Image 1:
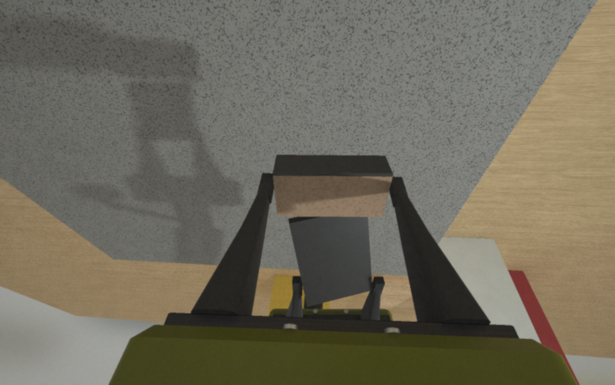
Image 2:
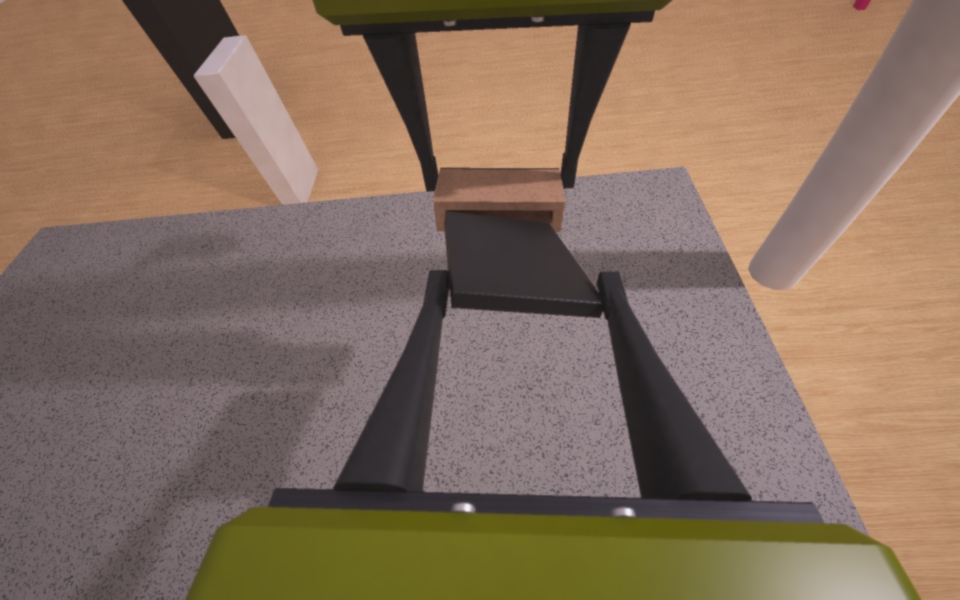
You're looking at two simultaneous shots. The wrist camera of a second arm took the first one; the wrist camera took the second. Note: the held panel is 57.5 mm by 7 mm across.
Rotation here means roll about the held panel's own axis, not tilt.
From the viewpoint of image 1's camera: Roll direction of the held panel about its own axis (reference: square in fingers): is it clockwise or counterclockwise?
counterclockwise
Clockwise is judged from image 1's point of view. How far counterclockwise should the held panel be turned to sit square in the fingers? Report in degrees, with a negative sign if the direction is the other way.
-9.6
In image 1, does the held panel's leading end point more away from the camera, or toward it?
toward
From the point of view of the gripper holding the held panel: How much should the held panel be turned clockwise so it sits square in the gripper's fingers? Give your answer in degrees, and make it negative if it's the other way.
-9.6
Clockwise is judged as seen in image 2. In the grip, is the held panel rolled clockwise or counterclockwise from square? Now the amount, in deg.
clockwise, 9.6°
